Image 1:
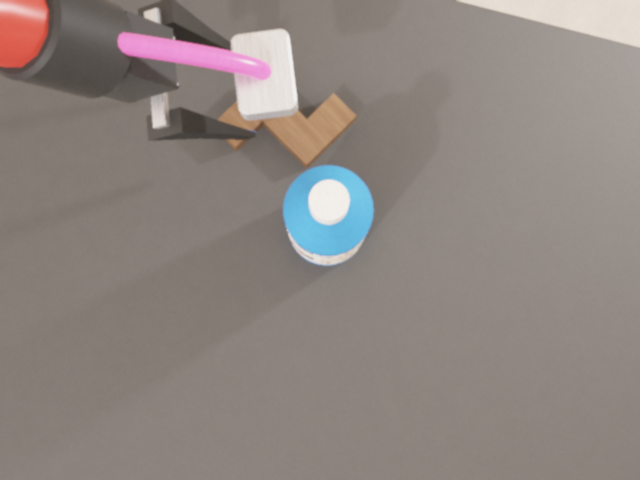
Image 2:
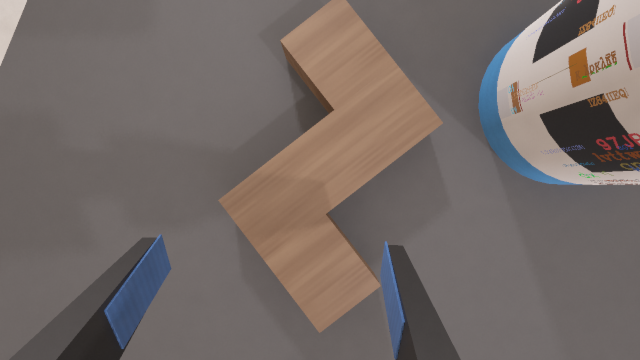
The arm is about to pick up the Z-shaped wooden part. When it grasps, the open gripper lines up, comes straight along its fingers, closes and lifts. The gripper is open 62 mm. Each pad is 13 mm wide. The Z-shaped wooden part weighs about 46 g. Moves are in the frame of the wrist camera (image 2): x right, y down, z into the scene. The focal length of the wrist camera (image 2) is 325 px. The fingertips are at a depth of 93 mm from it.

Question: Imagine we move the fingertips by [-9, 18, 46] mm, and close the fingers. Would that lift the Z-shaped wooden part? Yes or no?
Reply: No

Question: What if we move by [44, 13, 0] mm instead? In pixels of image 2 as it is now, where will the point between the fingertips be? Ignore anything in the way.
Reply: [426, 301]

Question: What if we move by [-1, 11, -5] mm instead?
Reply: [267, 298]

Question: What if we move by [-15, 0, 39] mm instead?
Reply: [249, 233]

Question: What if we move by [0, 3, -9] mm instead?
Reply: [268, 276]

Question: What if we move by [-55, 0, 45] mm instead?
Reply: [160, 230]

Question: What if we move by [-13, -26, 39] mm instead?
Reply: [256, 170]
